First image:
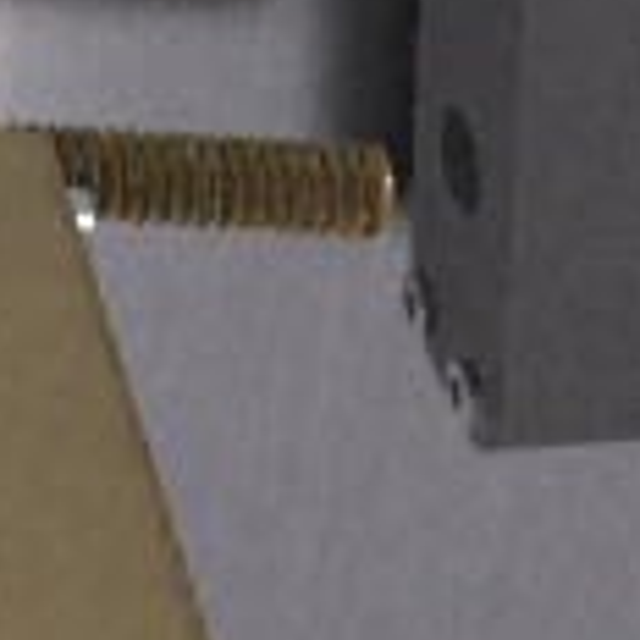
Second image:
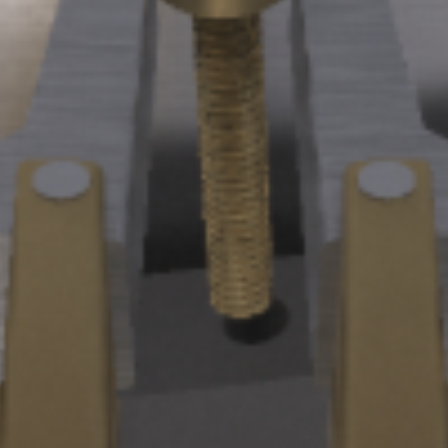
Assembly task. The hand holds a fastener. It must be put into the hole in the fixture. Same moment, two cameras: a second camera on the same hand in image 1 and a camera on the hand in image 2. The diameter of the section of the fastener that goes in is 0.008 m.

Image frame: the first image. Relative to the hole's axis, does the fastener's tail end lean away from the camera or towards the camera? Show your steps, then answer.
If it were straight, the fastener would be seen about 75° from end-on
It's seen about 72° from end-on
Its tail end leans 75 - 72 = 3° towards the camera, so its leading end points away from the camera
Answer: Towards
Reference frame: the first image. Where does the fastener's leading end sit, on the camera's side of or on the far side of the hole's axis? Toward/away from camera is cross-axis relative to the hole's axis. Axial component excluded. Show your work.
The first image: leading end at [379, 193], hole at [460, 159]
The second image: leading end at [241, 298], hole at [255, 319]
Let g be the gap along the axis, d the offset away from the first image's camera, and s the offset downward in the first image
s ≈ 2.2 mm
In the first image it looks 6.6 mm out along the axis: 0.96 g + 0.29 d = 6.6
In the second image it looks 3.1 mm out along the axis: 0.69 g + 0.65 d - 0.31 s = 3.1
Solving: g = 7.5 mm, d = -2.2 mm
Answer: Camera's side
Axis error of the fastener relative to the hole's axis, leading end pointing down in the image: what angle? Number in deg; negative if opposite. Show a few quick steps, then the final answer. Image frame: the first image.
Leading end at [379, 193]
20 mm back along its center line: [134, 176]
If it were straight, that would be at [133, 210]
The difference has a component of 33.9 px up in the image
At about 12.79 px/mm, that's 33.9 / 12.79 = 2.7 mm
Its tail end leans asin(2.7 / 20) = 8° that way, so its leading end points down in the image
Answer: 8
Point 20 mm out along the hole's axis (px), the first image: [217, 176]
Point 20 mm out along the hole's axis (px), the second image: [227, 213]
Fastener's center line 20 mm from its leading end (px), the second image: [235, 181]
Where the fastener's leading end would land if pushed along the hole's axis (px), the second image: [251, 336]
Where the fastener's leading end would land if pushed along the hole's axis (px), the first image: [472, 186]
